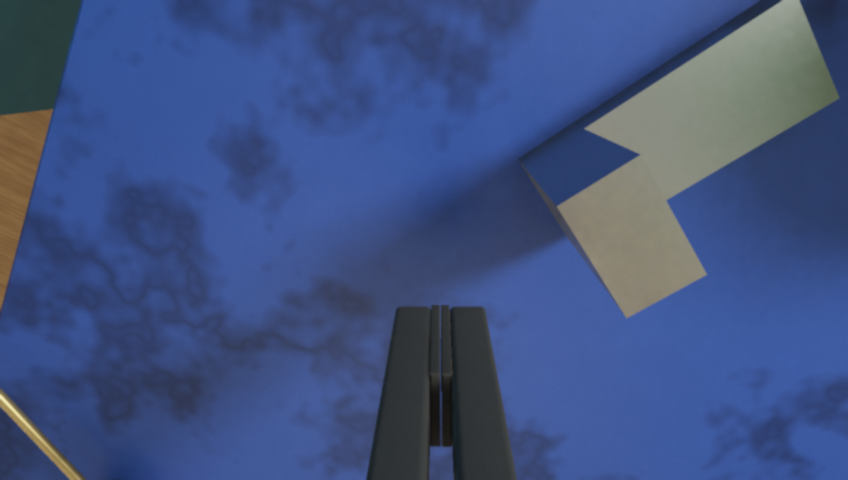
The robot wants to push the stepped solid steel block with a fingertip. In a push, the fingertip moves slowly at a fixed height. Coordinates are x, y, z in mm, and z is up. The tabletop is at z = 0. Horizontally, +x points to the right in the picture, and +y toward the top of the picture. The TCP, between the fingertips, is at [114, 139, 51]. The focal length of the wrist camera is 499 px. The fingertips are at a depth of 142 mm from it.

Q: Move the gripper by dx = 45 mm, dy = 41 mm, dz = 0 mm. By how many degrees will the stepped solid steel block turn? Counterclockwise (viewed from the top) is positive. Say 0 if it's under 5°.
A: -13

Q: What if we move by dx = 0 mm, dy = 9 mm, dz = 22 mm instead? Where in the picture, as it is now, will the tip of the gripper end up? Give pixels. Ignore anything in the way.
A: [441, 350]

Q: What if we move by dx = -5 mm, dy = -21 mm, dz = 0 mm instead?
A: [424, 395]
